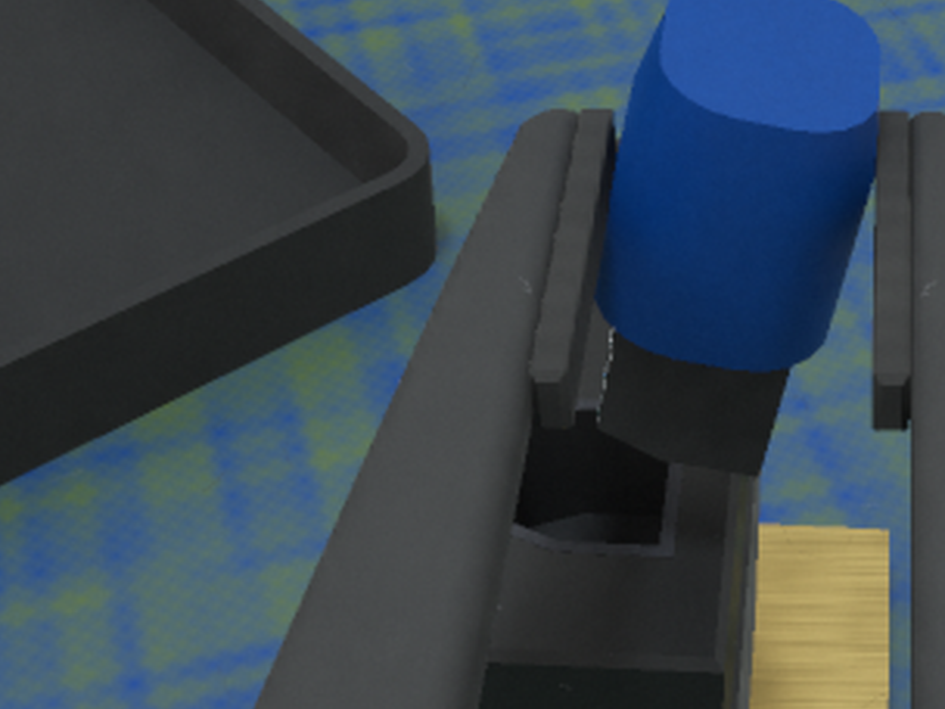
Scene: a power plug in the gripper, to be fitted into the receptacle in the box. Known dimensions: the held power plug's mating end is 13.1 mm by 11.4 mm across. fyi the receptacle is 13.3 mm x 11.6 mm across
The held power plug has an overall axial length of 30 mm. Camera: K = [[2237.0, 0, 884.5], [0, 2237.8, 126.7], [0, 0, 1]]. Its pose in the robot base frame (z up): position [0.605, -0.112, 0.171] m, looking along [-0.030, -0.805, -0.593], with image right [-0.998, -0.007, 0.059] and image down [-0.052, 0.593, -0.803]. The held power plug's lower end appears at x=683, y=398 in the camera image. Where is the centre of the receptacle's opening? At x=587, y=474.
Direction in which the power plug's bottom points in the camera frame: [-0.23, 0.78, 0.58]
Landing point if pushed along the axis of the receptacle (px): x=682, y=482
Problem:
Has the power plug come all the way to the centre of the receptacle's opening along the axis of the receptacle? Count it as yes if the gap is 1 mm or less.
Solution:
No
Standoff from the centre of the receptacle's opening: 8 mm
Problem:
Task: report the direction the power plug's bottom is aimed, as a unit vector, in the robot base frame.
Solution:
[0.18, 0.00, -0.98]
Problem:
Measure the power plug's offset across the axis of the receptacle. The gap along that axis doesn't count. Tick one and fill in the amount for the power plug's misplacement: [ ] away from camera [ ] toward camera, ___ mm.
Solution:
Toward camera, 1 mm
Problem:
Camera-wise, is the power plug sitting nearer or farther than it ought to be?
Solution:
nearer
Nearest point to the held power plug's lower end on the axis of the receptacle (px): x=585, y=390
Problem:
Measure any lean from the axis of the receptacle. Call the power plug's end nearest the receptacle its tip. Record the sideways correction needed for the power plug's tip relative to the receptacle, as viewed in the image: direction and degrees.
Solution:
Right, 10°
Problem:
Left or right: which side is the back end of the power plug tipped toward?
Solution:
Right
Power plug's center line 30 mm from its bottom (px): x=771, y=55
